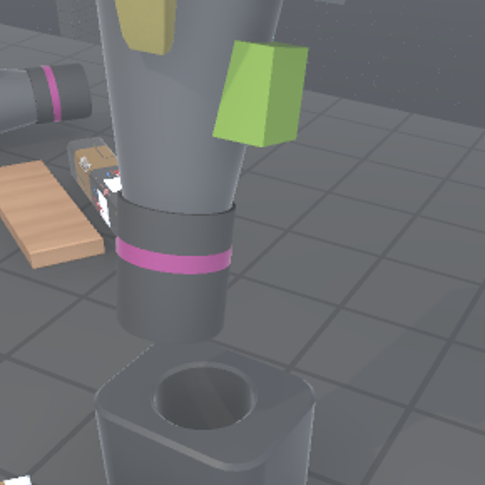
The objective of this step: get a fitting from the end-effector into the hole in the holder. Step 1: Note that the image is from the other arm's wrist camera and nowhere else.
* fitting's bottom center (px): [170, 323]
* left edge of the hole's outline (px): [153, 395]
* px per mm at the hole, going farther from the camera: 2.5
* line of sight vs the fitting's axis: 68°
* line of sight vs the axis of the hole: 51°
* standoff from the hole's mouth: 24 mm
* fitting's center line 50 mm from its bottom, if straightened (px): [153, 73]
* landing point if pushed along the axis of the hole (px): [176, 407]
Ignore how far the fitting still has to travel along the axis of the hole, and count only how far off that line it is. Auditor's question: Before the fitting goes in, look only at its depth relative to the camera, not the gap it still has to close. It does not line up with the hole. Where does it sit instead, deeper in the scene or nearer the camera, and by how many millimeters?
Nearer the camera, 5 mm
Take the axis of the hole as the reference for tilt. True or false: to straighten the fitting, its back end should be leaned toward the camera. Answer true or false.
true
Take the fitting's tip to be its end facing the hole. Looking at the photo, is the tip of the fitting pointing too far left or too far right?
It's pointing too far left.
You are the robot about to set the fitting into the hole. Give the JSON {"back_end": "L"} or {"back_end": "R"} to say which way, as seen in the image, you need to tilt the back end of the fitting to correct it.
{"back_end": "L"}
